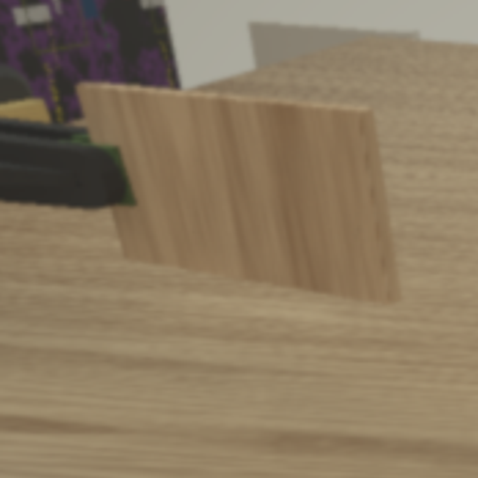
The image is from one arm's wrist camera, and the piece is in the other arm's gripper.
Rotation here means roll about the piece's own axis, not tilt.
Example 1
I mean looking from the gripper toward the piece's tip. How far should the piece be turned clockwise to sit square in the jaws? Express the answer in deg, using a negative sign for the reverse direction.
2.5
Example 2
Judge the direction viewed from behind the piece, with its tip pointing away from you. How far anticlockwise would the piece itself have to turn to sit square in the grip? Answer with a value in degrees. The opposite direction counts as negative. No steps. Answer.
-2.5
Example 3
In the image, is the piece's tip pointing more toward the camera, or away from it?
toward
